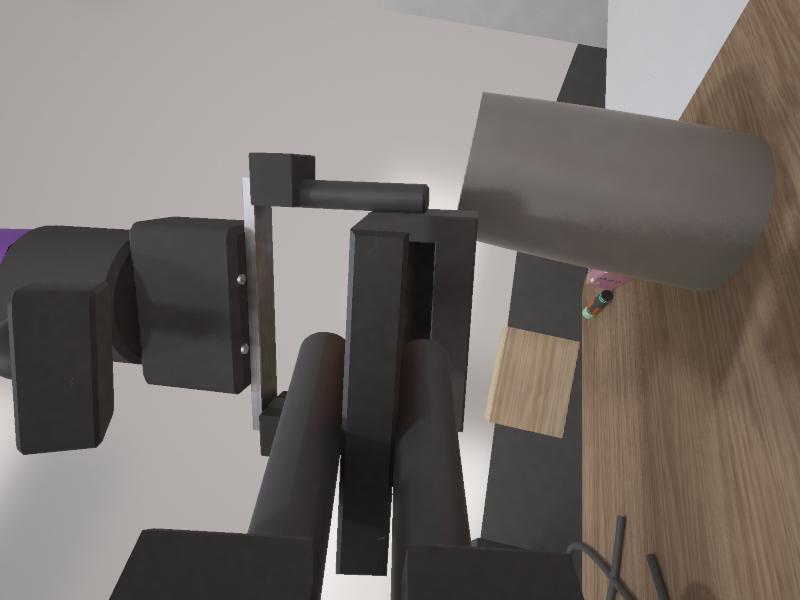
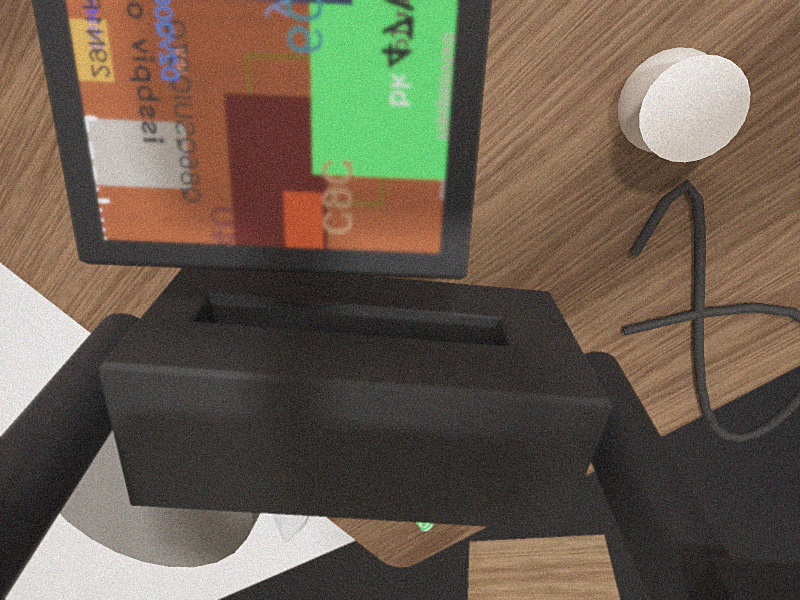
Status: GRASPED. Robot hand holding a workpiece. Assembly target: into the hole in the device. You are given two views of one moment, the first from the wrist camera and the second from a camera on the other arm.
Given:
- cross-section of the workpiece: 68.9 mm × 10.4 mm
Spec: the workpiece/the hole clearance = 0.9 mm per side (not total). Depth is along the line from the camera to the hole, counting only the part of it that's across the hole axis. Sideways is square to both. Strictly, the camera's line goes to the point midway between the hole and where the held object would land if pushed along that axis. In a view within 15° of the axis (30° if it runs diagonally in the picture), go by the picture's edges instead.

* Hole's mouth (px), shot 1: (417, 321)
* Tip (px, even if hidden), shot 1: (378, 298)
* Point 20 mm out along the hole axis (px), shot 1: (412, 334)
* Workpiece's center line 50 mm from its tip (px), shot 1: (376, 329)
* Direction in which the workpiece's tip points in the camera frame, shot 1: [-0.03, -0.20, 0.98]
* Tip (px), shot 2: (280, 265)
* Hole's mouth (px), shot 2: (355, 318)
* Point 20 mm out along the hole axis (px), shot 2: (361, 239)
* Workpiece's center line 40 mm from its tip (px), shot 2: (270, 26)
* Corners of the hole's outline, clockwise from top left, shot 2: (209, 293), (500, 317), (509, 345), (192, 320)
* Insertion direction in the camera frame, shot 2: [-0.10, 0.87, 0.49]
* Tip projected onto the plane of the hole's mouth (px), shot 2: (281, 349)
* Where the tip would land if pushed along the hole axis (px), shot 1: (386, 287)

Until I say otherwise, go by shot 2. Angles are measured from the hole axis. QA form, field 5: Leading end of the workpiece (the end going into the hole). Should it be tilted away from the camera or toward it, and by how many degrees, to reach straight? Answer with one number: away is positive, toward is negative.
9.7°

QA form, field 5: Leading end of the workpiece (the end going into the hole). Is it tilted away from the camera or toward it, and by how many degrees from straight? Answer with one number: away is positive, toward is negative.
-9.7°

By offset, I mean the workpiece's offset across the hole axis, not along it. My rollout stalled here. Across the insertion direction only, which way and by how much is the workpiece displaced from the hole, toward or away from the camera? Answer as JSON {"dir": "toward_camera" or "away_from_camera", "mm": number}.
{"dir": "toward_camera", "mm": 12.7}

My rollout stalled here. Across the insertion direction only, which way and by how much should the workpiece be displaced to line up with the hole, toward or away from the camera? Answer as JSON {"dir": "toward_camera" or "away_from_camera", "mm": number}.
{"dir": "away_from_camera", "mm": 12.7}

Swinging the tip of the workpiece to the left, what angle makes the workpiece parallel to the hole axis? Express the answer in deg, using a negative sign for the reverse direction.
2.2

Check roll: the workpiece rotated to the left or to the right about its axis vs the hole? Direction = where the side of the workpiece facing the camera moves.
Left

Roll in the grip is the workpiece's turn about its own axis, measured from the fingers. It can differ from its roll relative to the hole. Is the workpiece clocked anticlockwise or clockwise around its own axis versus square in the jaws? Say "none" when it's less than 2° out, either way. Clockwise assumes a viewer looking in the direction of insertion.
none
